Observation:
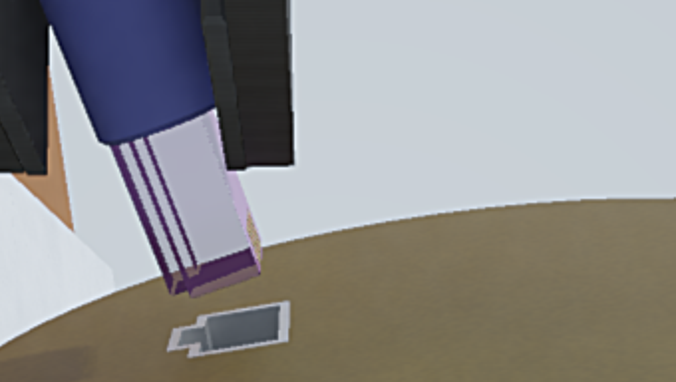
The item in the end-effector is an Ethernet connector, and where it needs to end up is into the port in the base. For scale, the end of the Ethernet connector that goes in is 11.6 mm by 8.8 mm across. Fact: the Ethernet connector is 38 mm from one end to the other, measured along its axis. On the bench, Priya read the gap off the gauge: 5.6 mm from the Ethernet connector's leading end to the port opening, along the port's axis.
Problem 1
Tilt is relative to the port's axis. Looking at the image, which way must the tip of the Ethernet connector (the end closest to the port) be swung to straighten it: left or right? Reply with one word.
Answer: left

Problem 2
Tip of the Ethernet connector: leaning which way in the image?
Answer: Right

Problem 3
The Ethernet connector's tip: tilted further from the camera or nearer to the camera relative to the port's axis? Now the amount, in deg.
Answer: 2° further
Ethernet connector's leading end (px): [228, 270]
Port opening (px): [241, 328]
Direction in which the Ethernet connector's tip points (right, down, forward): [0.33, 0.86, 0.40]
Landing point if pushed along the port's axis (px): [239, 328]
